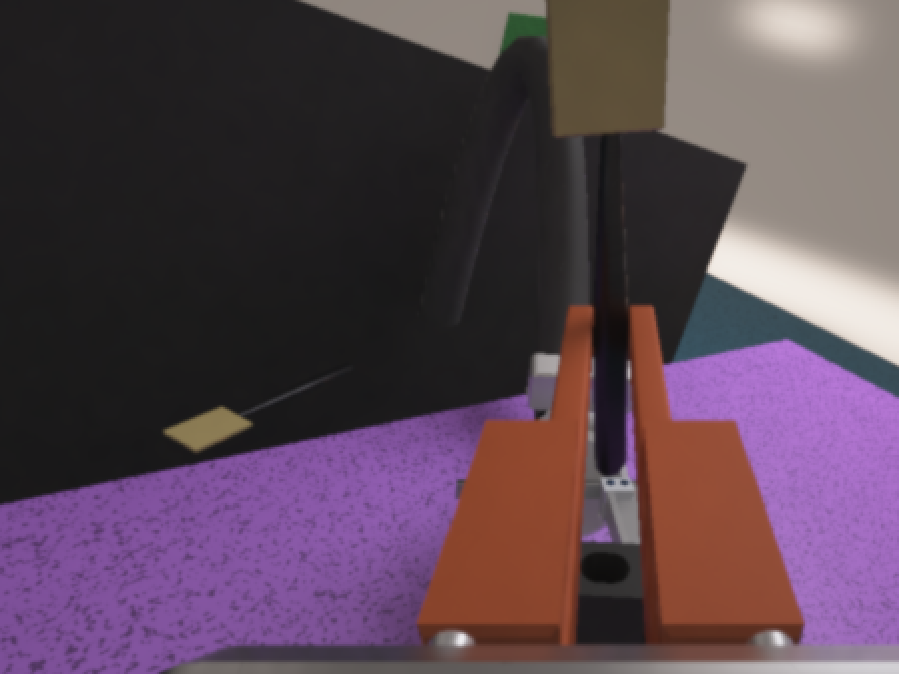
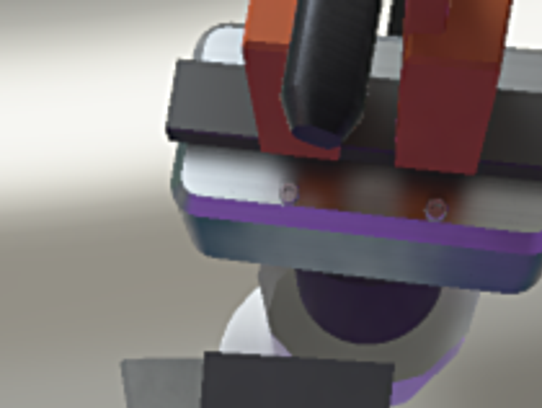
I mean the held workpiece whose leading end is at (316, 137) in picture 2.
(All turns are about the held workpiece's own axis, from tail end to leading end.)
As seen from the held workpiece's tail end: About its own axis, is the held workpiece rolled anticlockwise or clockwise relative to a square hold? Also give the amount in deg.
anticlockwise, 27.9°

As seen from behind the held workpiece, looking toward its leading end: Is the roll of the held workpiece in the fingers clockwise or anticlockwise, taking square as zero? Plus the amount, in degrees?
anticlockwise, 27.9°

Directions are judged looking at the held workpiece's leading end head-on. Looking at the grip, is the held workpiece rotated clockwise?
yes

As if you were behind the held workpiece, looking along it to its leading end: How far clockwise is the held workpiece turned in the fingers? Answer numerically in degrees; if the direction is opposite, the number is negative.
-27.9
